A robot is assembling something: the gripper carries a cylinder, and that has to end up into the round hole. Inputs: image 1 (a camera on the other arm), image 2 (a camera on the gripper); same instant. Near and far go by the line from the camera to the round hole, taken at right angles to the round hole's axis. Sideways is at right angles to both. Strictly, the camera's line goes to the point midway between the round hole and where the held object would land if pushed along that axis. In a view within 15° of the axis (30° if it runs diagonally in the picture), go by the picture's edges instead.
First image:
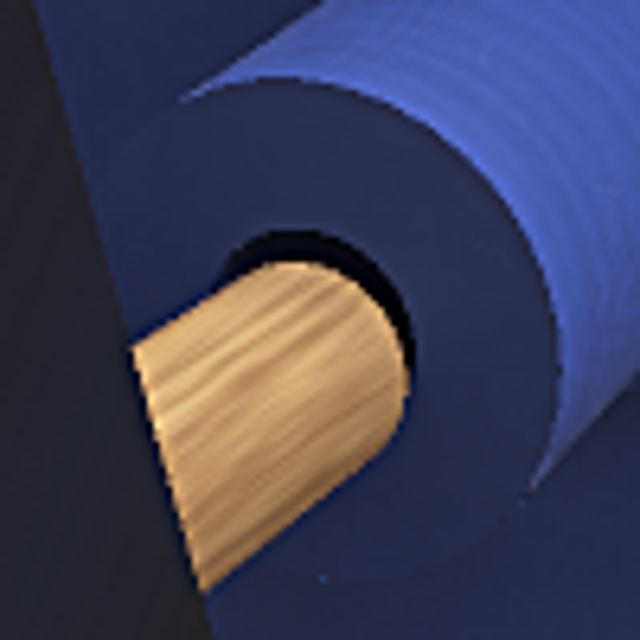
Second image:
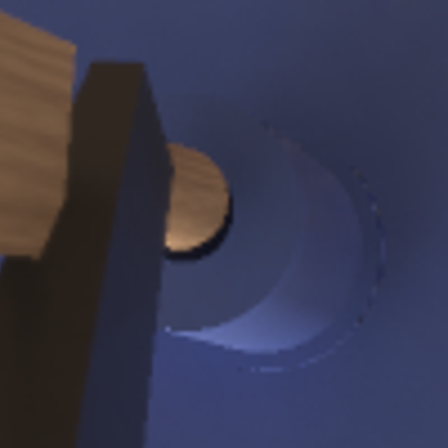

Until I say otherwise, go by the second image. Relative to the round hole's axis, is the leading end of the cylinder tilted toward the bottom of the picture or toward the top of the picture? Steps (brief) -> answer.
Leading end at (182, 198)
30 mm back along its center line: (56, 167)
If it were straight, that would be at (62, 136)
The difference has a component of 30.2 px toward the bottom of the picture
At about 12.86 px/mm, that's 30.2 / 12.86 = 2.3 mm
Its back end leans asin(2.3 / 30) = 4° that way, so its leading end points toward the top of the picture
Answer: up
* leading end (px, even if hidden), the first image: (308, 366)
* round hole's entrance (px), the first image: (309, 337)
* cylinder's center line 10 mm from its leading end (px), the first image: (206, 439)
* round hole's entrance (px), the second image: (184, 211)
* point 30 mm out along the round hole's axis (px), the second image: (65, 151)
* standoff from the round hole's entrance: 0.5 mm
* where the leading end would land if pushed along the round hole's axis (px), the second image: (183, 199)
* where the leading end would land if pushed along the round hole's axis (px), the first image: (313, 362)
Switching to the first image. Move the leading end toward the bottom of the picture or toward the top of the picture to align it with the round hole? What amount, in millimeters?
0.9 mm up
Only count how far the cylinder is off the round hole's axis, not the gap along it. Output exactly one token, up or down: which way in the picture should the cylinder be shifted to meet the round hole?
up
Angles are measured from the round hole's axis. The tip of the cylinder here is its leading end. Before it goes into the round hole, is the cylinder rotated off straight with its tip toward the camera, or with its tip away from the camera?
It's rotated with its tip away from the camera.
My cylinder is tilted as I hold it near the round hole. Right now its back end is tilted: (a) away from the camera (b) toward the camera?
b
